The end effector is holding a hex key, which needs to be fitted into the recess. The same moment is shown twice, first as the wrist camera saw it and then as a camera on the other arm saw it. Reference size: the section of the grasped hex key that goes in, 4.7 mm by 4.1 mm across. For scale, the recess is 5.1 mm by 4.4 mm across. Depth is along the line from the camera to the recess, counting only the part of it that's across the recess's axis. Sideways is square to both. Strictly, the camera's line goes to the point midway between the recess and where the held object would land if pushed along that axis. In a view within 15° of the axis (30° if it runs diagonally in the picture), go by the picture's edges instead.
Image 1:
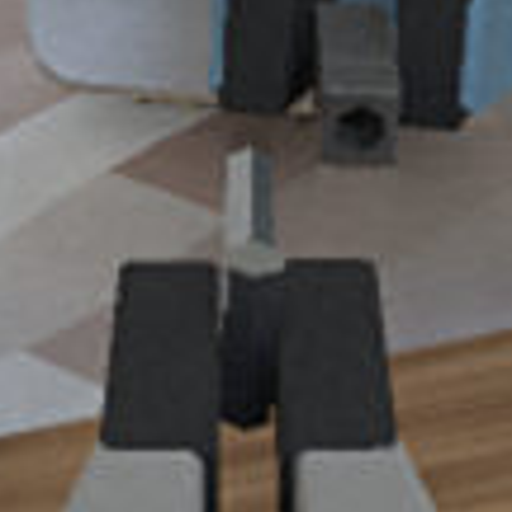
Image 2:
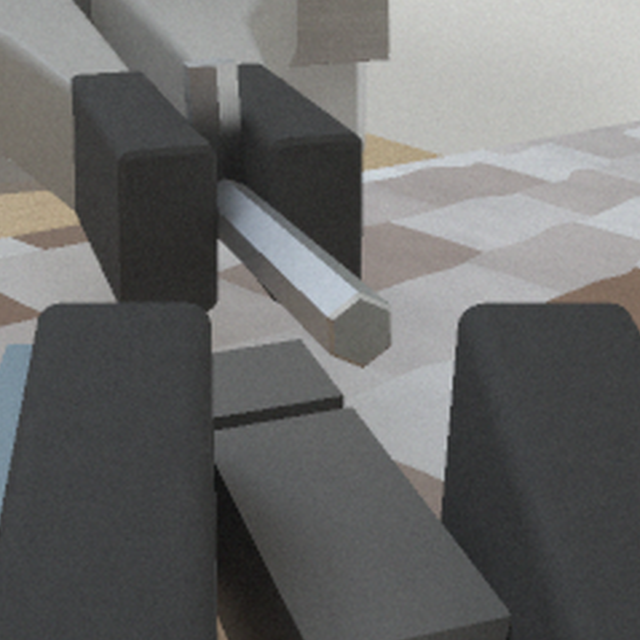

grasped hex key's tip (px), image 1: (249, 168)
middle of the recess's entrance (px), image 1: (359, 129)
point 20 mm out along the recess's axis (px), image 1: (371, 226)
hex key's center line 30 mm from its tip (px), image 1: (247, 362)
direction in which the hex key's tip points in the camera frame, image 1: [0.01, -0.60, 0.80]
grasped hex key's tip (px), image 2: (362, 331)
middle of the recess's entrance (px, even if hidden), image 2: (234, 418)
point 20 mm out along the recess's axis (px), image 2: (151, 273)
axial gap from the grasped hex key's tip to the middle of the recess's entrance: 8.1 mm
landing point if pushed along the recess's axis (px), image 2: (418, 395)
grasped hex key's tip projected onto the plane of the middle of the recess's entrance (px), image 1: (249, 131)
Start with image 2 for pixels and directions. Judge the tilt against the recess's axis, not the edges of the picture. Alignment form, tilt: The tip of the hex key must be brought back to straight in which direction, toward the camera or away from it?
The tip must be brought back 4° away from the camera.
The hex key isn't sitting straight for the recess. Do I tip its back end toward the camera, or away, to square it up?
Toward
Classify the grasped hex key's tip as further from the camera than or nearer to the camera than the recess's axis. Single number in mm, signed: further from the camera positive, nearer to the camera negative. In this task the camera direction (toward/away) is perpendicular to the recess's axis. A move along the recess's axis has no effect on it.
5.7
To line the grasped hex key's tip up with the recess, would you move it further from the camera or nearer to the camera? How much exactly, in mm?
nearer, 5.7 mm
